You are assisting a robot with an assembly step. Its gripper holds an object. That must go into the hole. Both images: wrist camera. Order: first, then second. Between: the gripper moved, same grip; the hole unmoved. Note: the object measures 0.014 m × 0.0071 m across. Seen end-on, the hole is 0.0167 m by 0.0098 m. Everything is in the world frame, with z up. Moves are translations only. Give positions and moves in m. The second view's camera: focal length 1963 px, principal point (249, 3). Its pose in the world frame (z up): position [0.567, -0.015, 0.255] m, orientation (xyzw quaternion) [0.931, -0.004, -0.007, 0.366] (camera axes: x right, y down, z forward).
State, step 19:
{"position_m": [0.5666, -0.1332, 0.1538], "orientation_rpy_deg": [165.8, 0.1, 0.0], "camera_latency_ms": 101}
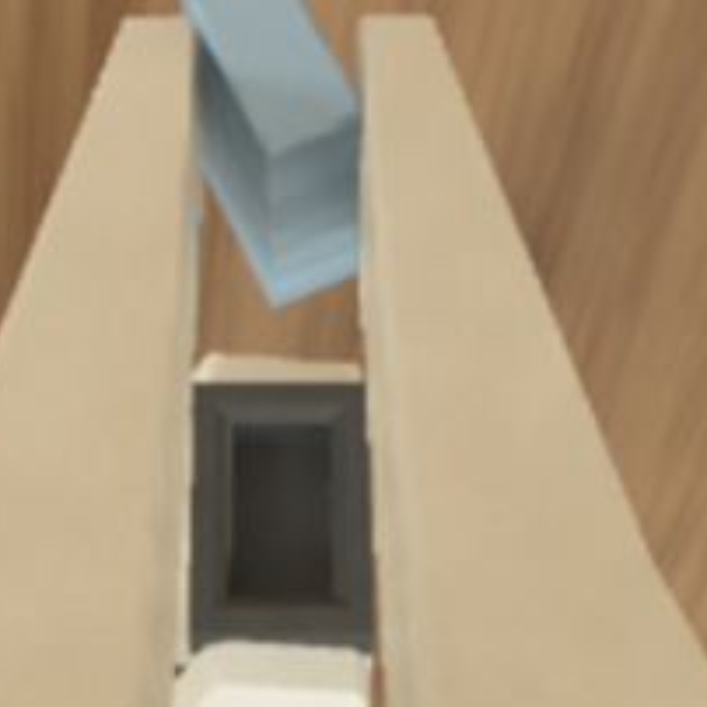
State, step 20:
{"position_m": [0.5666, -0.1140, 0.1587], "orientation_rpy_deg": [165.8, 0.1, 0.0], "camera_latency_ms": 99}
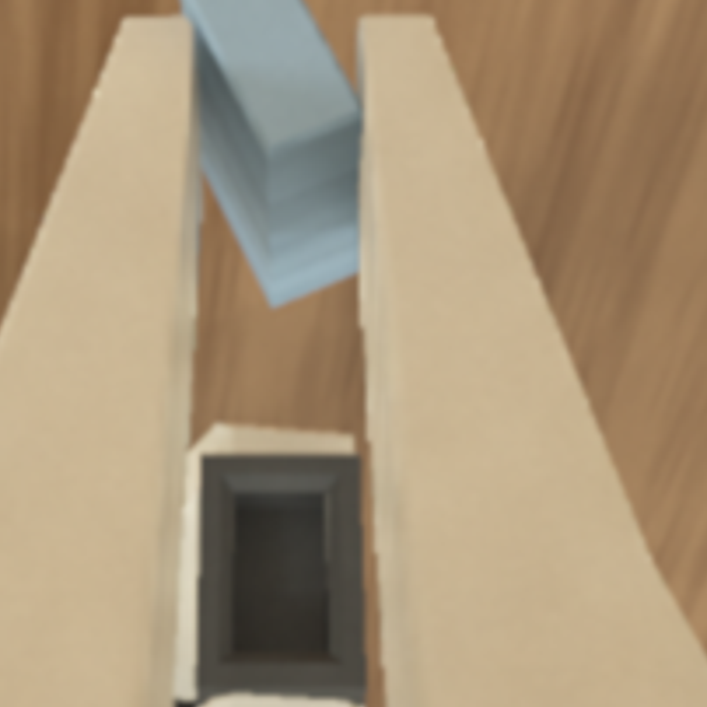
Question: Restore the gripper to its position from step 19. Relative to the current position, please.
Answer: [0.0000, -0.0192, -0.0049]
